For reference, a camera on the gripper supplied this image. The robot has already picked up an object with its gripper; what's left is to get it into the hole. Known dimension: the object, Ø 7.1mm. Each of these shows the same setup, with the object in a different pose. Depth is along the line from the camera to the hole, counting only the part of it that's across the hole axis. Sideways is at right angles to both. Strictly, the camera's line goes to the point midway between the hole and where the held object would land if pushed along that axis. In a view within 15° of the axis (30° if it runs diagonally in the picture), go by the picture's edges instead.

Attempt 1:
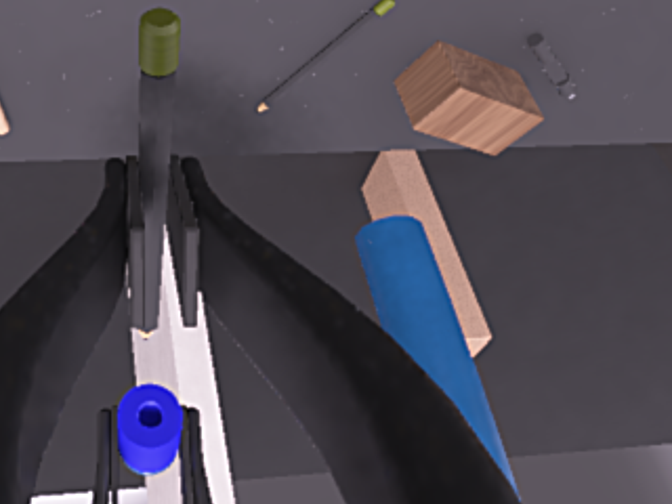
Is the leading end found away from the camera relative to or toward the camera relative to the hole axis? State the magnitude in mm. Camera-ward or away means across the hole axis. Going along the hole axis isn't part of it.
3.2 mm toward
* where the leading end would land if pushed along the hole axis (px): (141, 424)
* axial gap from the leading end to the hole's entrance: 57.7 mm

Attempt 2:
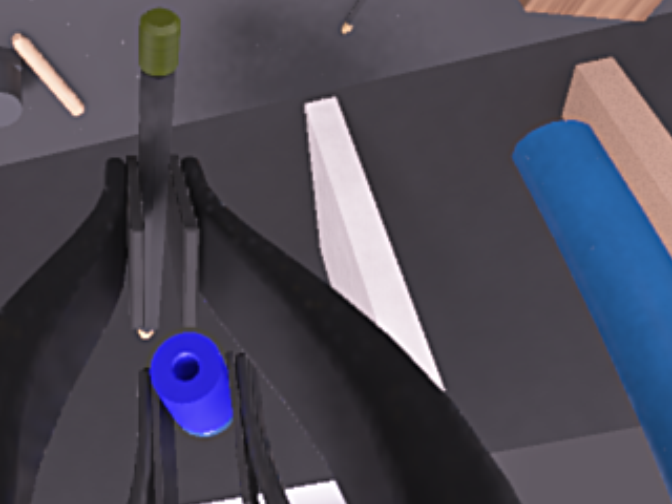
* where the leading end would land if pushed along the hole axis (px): (165, 370)
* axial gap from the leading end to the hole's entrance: 20.1 mm

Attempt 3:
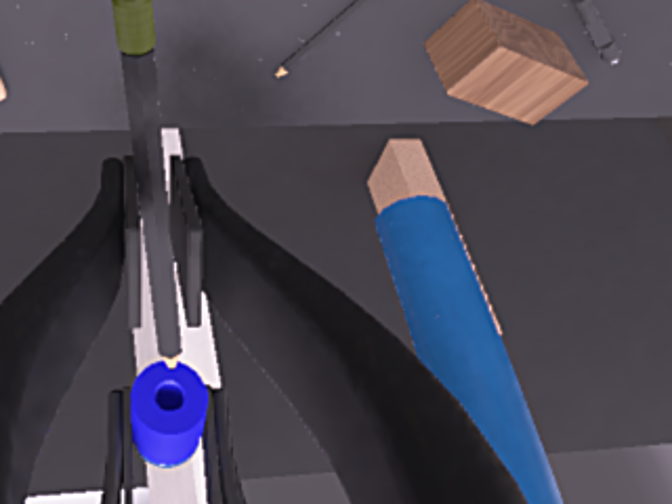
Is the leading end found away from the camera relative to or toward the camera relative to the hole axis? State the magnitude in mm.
0.2 mm away
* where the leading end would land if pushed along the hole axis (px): (169, 395)
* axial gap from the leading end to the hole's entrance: 16.2 mm

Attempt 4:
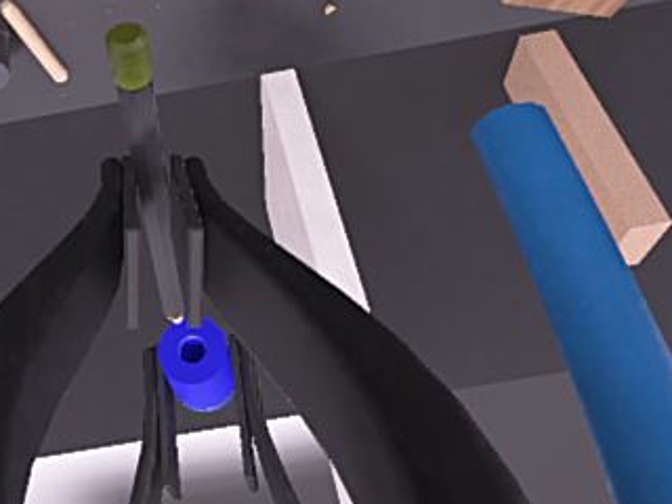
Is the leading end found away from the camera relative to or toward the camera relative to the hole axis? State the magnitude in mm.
3.0 mm toward
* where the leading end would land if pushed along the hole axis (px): (193, 359)
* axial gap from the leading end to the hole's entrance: 26.6 mm

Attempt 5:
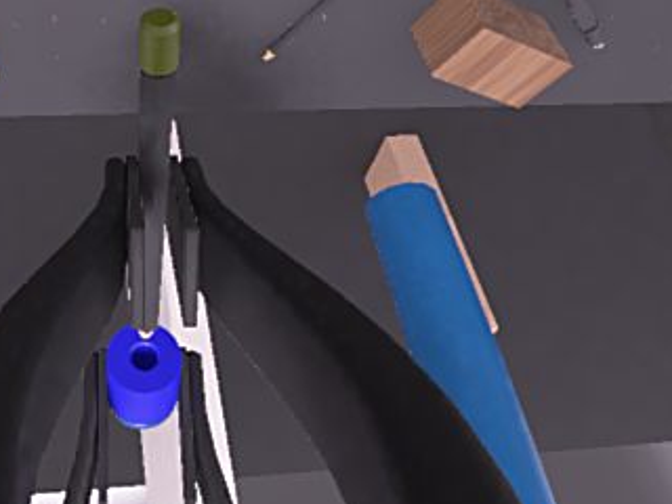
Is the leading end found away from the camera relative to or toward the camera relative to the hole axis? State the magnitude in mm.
0.1 mm toward
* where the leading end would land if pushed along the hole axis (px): (144, 356)
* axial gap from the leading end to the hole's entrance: 10.5 mm

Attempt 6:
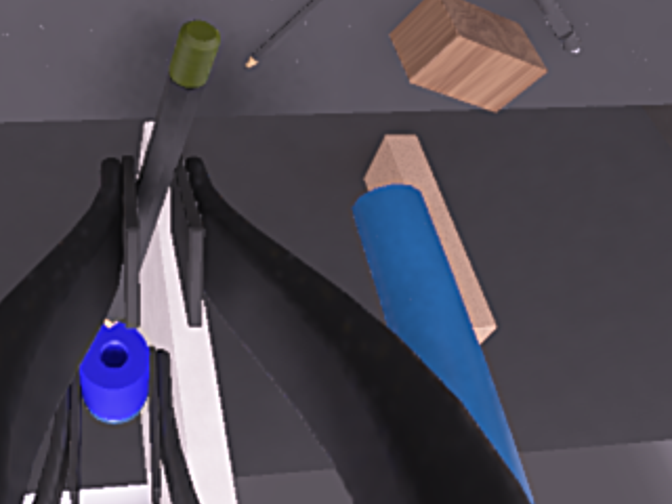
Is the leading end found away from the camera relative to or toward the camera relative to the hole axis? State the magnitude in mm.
3.4 mm toward
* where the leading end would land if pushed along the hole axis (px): (109, 365)
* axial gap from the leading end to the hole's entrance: 23.8 mm

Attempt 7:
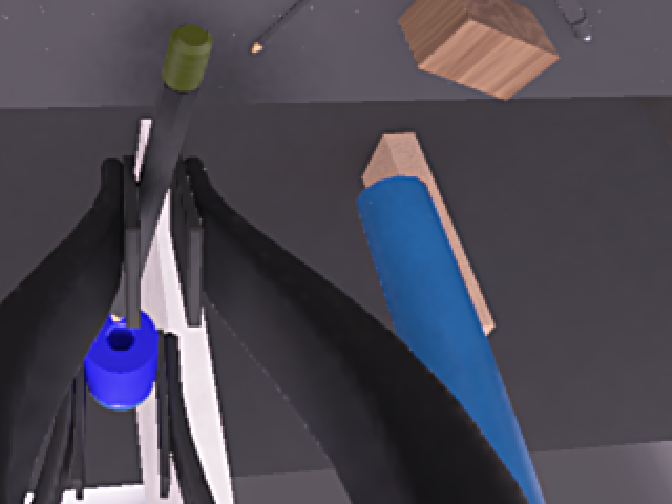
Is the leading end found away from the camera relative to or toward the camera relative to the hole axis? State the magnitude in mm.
0.1 mm away
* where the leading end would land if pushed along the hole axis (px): (115, 337)
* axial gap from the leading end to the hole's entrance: 9.1 mm

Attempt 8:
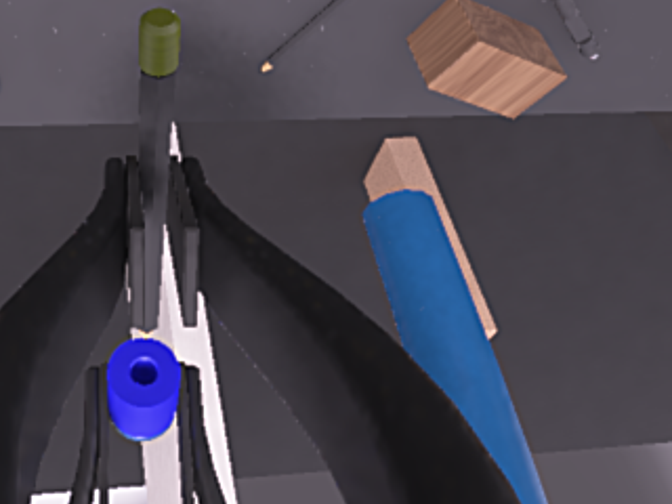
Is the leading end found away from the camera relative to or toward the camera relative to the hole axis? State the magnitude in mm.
0.0 mm
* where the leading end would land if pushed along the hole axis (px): (144, 371)
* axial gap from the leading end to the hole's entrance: 19.5 mm
